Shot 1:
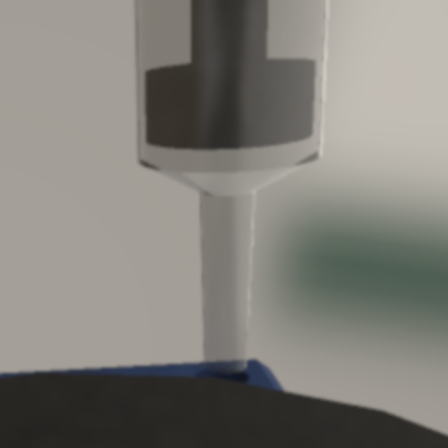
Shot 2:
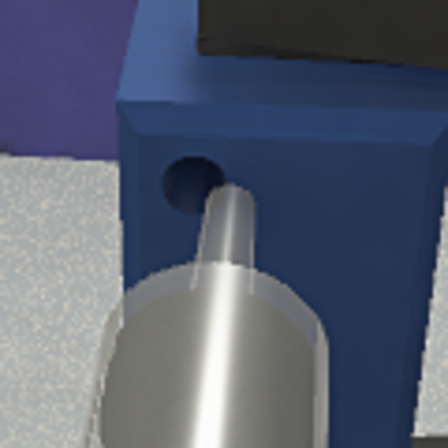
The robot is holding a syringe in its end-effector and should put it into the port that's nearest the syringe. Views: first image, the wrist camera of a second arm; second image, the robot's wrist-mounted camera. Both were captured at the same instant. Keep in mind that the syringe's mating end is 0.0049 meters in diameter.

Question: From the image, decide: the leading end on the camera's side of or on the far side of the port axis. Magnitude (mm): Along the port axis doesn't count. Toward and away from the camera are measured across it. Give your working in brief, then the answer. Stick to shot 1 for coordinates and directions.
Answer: Shot 1: leading end at [225, 365], port at [222, 377]
Shot 2: leading end at [231, 207], port at [195, 186]
Let g be the gap along the axis, d the offset away from shot 1's camera, and s the offset to the right in shot 1
s ≈ 0.3 mm
In shot 1 it looks 1.1 mm out along the axis: 0.93 g + 0.37 d = 1.1
In shot 2 it looks 3.0 mm across the axis (right is positive): -1.0 d + 0.07 s = 3.0
Solving: g = 2.4 mm, d = -3.0 mm
Final answer: 3.0 mm to the camera's side
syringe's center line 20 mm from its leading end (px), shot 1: [227, 154]
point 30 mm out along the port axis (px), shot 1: [225, 62]
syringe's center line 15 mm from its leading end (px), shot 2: [218, 319]
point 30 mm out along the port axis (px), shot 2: [160, 427]
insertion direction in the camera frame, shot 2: [0.08, -0.71, 0.70]
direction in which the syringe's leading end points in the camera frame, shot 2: [0.08, -0.71, 0.70]
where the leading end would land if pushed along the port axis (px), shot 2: [232, 191]
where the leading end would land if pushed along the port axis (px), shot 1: [224, 388]
